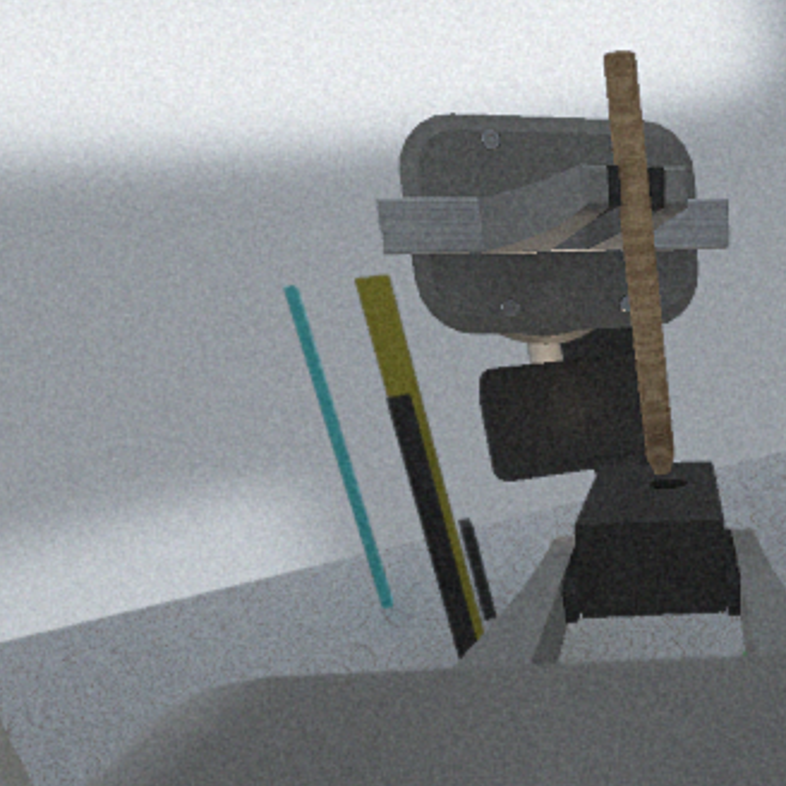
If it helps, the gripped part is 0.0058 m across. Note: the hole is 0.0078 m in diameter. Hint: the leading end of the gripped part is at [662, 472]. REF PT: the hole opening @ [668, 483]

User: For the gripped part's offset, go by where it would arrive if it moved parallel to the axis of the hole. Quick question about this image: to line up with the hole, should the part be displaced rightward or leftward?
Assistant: It should be displaced rightward.

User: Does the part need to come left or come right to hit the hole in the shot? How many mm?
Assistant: Right, 1 mm

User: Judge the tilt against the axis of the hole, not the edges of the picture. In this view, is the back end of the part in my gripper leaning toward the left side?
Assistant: Yes

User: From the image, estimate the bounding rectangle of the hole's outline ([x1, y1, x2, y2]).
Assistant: [648, 479, 686, 488]

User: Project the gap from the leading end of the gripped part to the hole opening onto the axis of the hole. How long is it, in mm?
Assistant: 2 mm

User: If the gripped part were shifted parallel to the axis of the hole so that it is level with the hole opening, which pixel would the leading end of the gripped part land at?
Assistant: [662, 480]

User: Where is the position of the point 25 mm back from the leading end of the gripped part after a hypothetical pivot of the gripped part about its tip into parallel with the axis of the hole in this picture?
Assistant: [656, 347]

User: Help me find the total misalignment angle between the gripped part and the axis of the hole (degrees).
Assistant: 3.1
